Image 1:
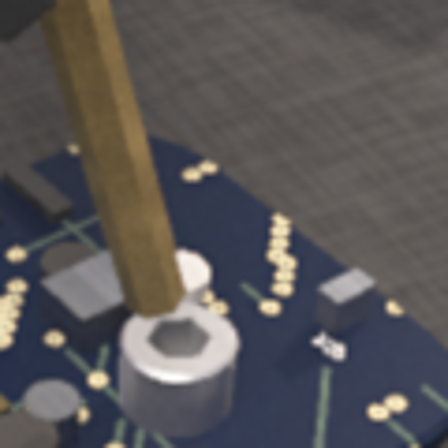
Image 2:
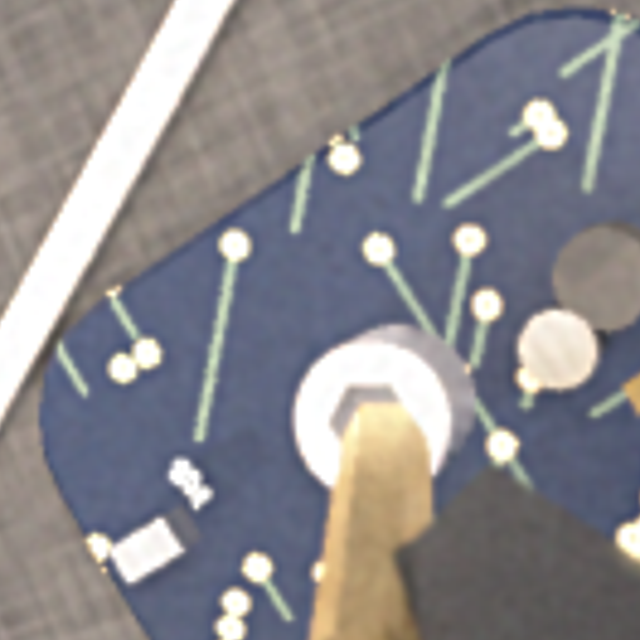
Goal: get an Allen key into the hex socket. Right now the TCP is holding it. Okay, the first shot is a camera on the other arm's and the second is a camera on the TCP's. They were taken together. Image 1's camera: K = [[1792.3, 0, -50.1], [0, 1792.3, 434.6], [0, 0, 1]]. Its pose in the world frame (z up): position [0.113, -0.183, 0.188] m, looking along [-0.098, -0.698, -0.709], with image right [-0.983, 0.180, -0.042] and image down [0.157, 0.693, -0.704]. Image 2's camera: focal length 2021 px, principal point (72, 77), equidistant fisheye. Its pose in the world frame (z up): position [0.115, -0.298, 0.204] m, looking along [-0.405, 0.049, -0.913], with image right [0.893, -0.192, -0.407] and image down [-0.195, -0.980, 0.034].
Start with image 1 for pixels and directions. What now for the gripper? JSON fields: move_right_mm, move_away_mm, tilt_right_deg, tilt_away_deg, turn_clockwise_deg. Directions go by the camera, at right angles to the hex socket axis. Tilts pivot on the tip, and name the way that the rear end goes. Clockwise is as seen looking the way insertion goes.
{"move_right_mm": 2.5, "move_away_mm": 0.0, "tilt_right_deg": 15, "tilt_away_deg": 0, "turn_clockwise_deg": -1}
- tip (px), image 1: (157, 302)
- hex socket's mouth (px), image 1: (178, 338)
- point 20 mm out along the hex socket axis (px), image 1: (188, 189)
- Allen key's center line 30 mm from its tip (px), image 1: (89, 65)
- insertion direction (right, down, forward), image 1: [0.04, 0.70, 0.71]
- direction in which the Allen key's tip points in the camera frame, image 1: [0.29, 0.70, 0.65]
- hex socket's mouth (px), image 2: (370, 422)
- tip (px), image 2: (385, 441)
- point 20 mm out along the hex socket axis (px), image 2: (289, 480)
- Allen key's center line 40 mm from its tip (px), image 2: (374, 618)
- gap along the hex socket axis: 4.9 mm
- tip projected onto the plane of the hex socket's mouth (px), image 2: (402, 428)
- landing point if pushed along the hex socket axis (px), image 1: (155, 336)

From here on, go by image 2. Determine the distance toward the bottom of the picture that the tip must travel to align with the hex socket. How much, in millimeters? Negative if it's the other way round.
-0.3

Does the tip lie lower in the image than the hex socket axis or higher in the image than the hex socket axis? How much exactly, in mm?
lower, 0.3 mm
